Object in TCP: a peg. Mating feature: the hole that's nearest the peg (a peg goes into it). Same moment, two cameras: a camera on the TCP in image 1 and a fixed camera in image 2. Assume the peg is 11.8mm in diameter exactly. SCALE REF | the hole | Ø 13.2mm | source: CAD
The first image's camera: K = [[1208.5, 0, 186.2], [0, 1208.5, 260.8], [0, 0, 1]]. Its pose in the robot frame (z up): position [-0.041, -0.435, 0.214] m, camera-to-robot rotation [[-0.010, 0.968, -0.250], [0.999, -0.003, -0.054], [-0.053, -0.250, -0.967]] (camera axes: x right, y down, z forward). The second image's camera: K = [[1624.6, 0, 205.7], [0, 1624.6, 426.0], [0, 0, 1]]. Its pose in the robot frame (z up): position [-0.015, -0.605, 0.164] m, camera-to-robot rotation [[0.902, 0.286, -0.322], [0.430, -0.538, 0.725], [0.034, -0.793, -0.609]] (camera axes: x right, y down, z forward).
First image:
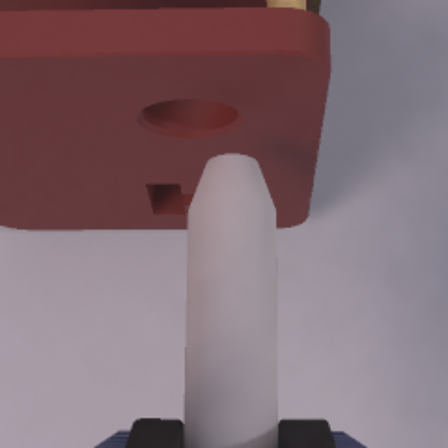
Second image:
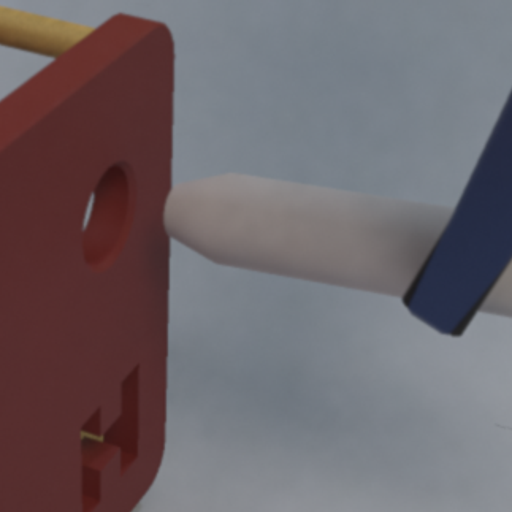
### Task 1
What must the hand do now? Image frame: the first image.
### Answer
Tilt the peg's back end 6 deg away from the camera, pivoting on its tip. Shift the peg 6 mm left. Then push it straight in.
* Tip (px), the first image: (232, 165)
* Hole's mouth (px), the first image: (190, 119)
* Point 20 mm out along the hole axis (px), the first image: (188, 260)
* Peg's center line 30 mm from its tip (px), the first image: (231, 379)
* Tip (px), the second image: (176, 210)
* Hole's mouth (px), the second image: (110, 217)
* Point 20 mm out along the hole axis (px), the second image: (251, 256)
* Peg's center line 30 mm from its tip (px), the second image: (394, 247)
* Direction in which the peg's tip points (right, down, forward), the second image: [-0.90, -0.20, 0.39]
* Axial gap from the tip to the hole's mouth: 7 mm
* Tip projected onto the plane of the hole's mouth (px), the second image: (131, 198)
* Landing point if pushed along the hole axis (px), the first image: (232, 119)
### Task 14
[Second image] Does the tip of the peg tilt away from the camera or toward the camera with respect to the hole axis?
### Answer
Away
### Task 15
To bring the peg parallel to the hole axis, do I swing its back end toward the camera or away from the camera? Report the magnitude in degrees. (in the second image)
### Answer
Away, 3 deg
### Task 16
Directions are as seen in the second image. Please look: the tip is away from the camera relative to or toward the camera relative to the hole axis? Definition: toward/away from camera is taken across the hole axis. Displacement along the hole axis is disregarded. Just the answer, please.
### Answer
Away
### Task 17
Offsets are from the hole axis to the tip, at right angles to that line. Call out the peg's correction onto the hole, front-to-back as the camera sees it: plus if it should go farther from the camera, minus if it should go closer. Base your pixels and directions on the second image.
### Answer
-5 mm
